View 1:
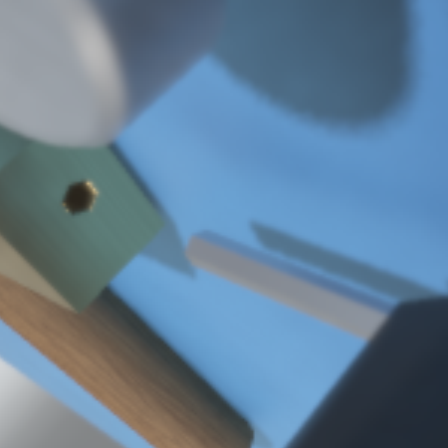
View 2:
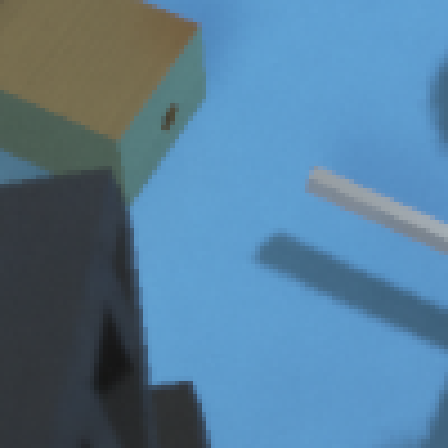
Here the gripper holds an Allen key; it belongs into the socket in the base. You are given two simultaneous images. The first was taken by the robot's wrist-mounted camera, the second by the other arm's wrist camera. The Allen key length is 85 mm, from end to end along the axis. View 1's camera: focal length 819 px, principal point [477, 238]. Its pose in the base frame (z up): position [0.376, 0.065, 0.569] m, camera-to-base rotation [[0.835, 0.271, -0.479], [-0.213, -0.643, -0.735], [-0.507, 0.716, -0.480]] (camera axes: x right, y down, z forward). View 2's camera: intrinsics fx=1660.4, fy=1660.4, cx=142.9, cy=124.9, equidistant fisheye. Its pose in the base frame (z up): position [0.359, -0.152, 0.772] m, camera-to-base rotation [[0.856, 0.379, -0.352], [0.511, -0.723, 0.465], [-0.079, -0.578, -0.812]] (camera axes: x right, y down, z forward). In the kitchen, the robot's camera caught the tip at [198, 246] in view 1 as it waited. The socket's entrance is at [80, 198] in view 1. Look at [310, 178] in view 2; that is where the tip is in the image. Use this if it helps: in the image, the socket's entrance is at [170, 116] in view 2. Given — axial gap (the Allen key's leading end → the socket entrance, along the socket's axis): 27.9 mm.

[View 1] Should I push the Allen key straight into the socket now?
Yes. It's lined up and straight, so push it straight in.
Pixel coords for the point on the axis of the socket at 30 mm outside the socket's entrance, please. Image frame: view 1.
[208, 250]
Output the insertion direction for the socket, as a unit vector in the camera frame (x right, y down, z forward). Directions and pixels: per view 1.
[-0.84, -0.27, 0.48]
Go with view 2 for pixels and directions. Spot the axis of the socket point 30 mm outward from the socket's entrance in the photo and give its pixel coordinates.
[321, 183]
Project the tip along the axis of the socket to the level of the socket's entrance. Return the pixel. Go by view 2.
[170, 116]
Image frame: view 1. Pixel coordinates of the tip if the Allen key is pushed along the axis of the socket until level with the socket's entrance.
[80, 198]
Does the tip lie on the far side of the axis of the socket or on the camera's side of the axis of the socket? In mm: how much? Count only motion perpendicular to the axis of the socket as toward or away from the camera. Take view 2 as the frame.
0.0 mm
